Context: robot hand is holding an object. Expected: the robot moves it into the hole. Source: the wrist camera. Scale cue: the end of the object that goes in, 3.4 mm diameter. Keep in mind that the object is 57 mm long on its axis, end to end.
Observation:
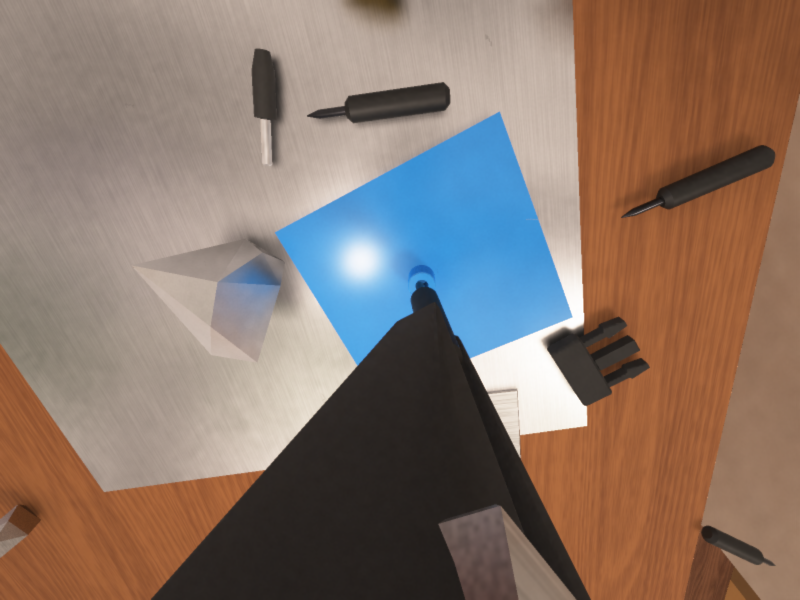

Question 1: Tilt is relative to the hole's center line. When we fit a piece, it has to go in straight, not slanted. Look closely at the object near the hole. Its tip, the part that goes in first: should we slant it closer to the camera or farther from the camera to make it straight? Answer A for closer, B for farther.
B
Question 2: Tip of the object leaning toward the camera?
Yes
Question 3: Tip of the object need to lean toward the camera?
No
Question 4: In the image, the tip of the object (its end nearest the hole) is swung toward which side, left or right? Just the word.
left
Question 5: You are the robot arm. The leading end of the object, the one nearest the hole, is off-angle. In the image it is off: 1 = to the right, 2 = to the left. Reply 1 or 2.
2
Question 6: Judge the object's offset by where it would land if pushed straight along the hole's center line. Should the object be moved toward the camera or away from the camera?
away from the camera
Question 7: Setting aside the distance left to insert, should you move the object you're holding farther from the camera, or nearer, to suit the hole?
Farther
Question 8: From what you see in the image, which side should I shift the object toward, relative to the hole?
The right
